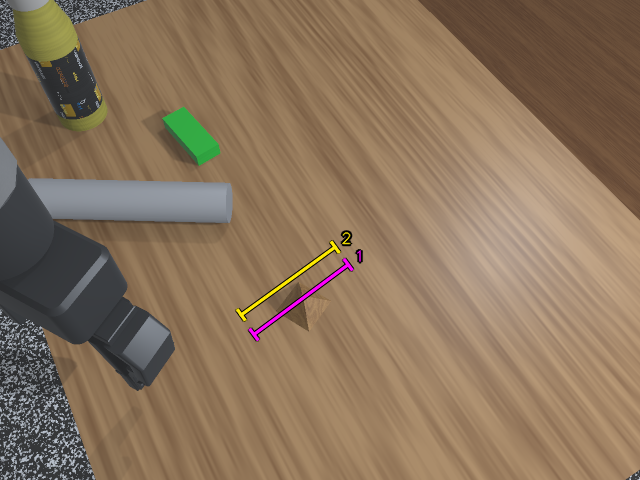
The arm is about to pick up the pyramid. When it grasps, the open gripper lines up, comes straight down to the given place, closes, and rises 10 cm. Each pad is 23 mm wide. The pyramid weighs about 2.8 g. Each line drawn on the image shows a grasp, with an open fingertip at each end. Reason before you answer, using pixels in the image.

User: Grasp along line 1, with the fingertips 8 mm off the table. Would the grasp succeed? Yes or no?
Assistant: Open fingertips: (253, 334) and (348, 264)
Way in: clear.
The fingers overlap it by 6 mm from their tips.
They meet a corner or a slope.
That's too steep for friction to hold.
Answer: No
